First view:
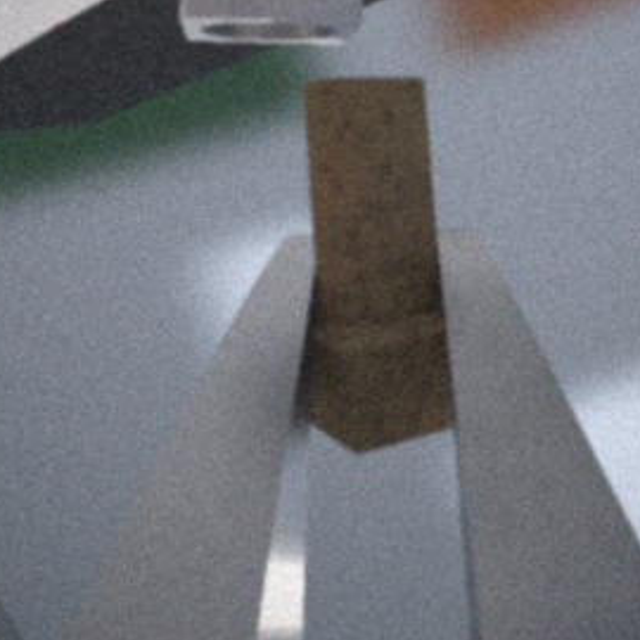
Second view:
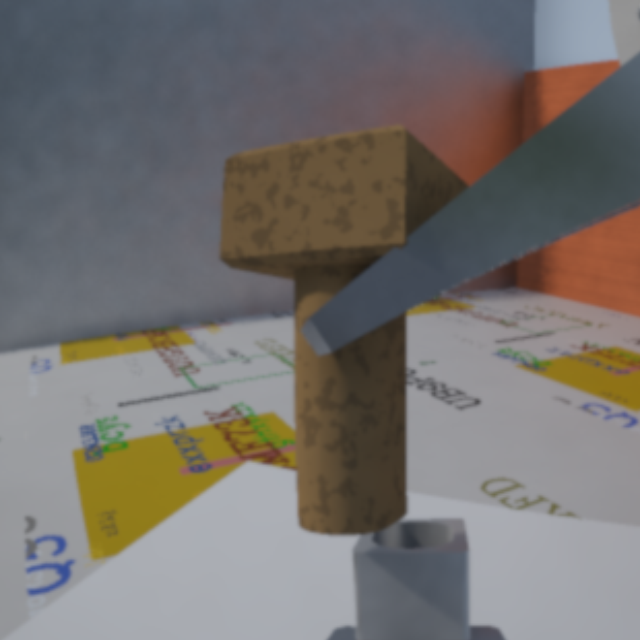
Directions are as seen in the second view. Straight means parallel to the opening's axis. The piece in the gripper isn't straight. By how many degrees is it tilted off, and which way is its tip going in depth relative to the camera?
3°, tip away from the camera

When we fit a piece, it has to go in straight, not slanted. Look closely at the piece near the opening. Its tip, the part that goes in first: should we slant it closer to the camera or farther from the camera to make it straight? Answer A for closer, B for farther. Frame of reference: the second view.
A

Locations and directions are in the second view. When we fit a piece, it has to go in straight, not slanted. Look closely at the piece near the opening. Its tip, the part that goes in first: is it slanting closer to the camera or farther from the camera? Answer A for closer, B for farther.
B

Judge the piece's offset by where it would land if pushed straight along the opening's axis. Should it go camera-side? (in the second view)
No.

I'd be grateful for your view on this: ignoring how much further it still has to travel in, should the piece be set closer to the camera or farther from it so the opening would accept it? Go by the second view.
farther

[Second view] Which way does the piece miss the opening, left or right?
left
